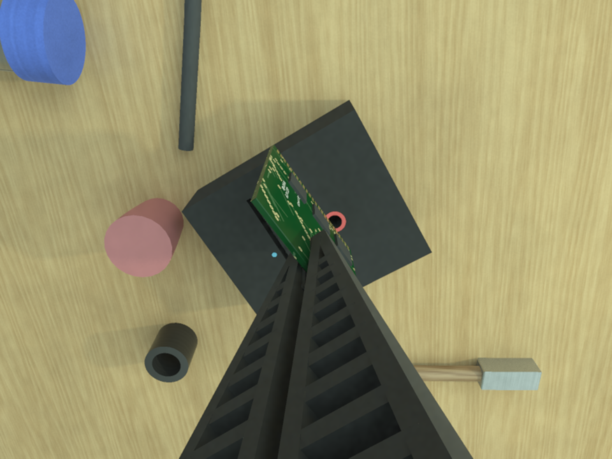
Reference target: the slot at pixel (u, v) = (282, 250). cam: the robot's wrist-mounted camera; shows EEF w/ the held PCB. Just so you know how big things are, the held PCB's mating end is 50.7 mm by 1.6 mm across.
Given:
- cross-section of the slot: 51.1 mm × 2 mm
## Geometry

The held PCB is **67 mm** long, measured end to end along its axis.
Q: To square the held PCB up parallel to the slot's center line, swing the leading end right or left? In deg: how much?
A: Right, 1°
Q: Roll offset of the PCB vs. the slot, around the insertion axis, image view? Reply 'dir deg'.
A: ccw 5
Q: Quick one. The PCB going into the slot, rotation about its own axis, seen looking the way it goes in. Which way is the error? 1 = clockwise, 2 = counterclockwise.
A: 2
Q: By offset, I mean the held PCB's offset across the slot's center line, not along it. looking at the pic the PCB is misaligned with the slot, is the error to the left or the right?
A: to the right
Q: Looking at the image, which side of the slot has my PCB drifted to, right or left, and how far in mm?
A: Right, 10.1 mm
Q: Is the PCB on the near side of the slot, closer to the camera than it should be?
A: Yes
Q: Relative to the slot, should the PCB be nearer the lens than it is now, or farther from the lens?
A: Farther
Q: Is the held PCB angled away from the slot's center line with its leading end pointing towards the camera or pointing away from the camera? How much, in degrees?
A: Away, 1°
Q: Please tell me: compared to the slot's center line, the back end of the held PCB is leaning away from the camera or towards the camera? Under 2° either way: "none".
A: none
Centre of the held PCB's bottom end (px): (312, 200)
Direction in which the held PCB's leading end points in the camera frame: [0.00, -0.36, 0.93]
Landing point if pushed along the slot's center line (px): (312, 194)
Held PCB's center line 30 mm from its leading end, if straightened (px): (312, 229)
